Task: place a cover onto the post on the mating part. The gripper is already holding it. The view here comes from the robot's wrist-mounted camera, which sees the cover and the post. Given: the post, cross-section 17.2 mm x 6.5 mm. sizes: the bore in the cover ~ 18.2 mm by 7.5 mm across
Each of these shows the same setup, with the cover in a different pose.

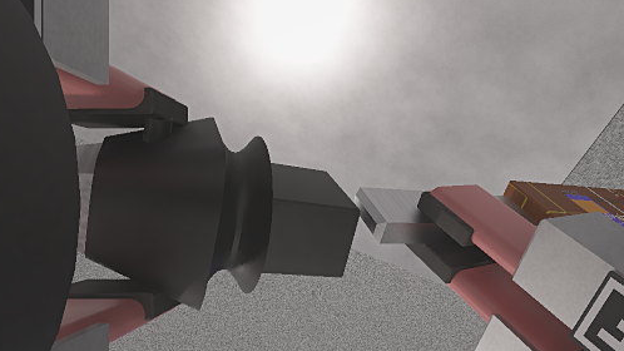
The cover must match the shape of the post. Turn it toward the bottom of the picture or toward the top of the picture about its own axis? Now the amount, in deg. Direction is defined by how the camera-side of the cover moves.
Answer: 9 degrees down
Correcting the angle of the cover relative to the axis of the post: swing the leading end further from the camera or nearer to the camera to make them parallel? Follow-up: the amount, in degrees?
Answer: 4 degrees further
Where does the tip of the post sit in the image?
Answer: (363, 214)
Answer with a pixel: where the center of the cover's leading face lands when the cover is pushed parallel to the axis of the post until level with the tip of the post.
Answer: (361, 221)
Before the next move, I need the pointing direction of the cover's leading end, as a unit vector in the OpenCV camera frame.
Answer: [0.90, 0.12, 0.42]

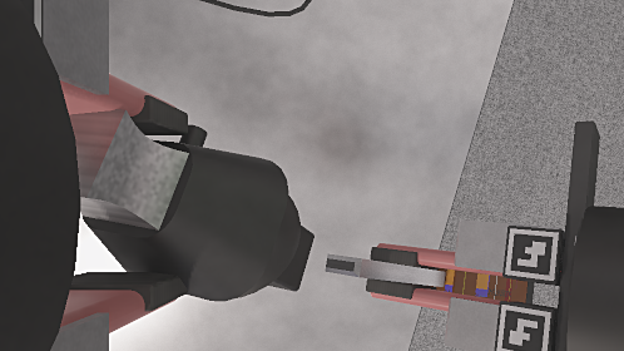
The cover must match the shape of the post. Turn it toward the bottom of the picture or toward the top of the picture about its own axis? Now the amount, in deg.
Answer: 0 degrees
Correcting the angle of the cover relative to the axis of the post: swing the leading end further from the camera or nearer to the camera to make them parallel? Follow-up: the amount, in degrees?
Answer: 19 degrees nearer
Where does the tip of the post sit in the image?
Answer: (339, 264)
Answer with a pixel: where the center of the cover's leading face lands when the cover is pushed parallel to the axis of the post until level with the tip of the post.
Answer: (343, 265)
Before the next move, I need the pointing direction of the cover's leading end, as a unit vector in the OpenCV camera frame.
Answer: [0.34, 0.37, 0.86]

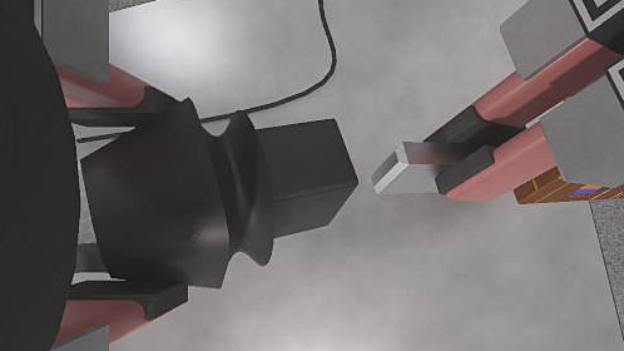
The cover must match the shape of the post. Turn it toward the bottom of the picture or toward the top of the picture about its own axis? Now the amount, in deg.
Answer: 1 degree up
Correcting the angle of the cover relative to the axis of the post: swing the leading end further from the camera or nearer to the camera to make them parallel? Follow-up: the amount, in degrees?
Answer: 4 degrees further
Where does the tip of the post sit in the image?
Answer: (383, 169)
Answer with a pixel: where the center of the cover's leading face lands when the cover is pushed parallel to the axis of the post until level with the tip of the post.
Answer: (377, 174)
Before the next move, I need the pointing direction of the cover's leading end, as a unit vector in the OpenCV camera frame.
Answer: [0.89, -0.20, 0.42]

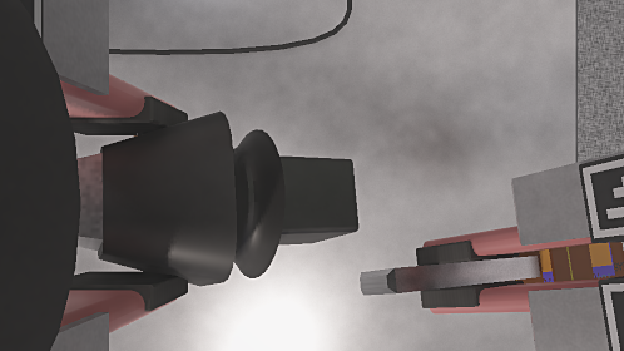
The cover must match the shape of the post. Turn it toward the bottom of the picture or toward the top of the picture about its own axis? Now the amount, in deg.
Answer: 0 degrees
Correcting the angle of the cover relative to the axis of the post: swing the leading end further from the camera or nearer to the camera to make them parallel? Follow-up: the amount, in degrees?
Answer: 0 degrees
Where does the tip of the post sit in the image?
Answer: (373, 282)
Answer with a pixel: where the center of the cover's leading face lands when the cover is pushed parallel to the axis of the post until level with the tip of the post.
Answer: (366, 204)
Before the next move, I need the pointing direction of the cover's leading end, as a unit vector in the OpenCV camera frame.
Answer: [0.86, 0.00, 0.51]

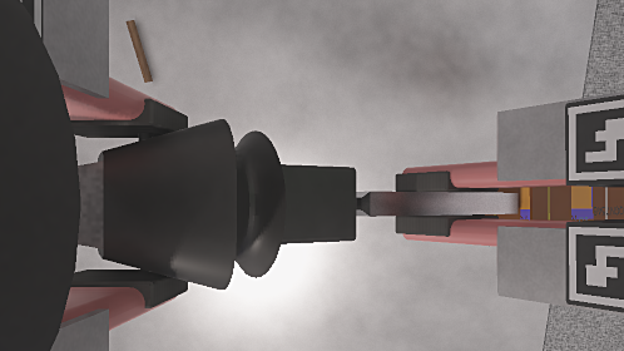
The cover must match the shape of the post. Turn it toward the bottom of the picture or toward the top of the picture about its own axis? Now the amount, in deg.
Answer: 0 degrees
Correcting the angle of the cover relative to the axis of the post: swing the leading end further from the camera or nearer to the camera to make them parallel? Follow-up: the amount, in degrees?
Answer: 0 degrees
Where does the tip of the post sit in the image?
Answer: (348, 203)
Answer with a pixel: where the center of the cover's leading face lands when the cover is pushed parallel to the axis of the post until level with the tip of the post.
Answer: (348, 203)
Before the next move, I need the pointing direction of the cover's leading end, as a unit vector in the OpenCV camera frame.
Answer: [0.86, 0.00, 0.51]

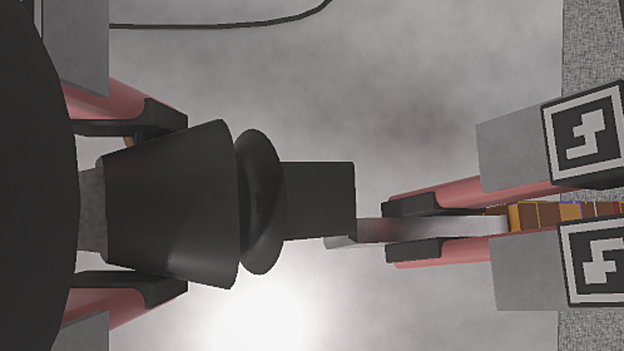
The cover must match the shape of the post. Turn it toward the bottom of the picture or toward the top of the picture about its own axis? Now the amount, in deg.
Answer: 9 degrees up
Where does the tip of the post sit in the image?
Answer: (334, 234)
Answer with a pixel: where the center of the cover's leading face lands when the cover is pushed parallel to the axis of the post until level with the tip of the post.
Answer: (331, 198)
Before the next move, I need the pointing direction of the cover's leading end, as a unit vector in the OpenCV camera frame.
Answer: [0.85, -0.05, 0.53]

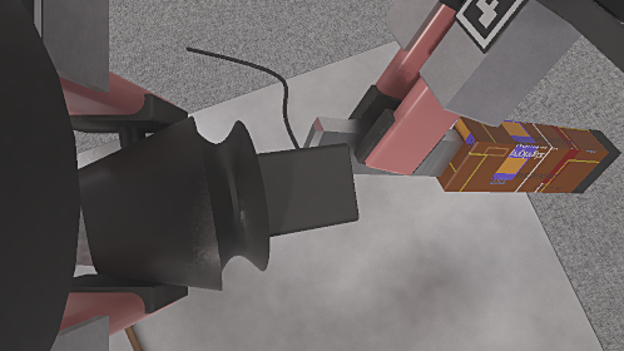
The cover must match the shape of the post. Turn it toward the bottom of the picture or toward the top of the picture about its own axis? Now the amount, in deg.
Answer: 42 degrees up
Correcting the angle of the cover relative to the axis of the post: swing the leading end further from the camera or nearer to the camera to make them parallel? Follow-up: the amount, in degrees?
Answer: 9 degrees further
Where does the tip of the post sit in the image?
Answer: (306, 144)
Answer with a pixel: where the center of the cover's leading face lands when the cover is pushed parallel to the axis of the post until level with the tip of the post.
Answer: (354, 183)
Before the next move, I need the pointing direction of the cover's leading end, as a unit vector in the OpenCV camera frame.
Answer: [0.92, -0.16, 0.36]

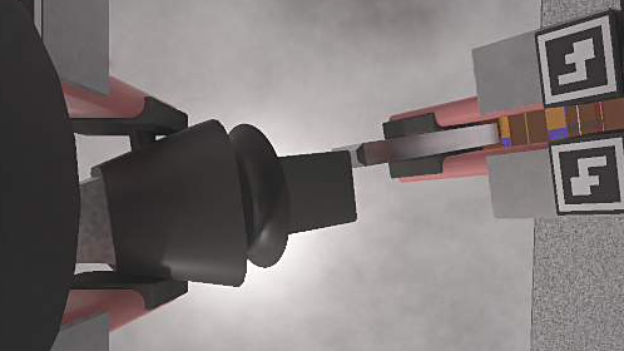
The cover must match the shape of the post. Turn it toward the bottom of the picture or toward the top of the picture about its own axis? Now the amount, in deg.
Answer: 3 degrees up
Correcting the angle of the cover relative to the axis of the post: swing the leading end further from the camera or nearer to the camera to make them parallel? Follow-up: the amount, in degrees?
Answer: 0 degrees
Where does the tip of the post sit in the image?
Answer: (343, 158)
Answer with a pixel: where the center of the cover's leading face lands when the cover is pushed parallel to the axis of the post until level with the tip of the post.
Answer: (356, 179)
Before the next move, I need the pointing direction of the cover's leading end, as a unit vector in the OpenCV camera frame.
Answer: [0.82, -0.14, 0.55]
